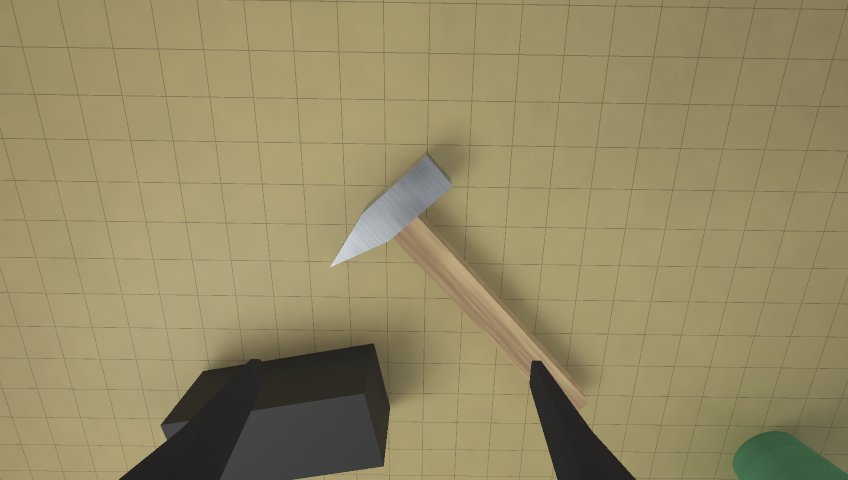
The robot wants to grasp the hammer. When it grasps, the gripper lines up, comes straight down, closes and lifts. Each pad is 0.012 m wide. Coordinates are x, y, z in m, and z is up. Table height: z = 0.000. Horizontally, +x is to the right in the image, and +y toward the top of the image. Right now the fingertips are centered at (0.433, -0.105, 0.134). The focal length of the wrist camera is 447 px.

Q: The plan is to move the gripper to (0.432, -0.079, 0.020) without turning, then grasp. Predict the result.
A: It's held firmly, and lifts cleanly.

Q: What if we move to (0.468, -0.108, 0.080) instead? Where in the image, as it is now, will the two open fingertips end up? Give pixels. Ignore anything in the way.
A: (369, 311) and (575, 312)

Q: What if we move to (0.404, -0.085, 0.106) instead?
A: (211, 291) and (451, 293)

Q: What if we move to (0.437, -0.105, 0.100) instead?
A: (296, 326) and (522, 328)

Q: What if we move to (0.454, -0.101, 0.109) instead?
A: (329, 329) and (566, 330)
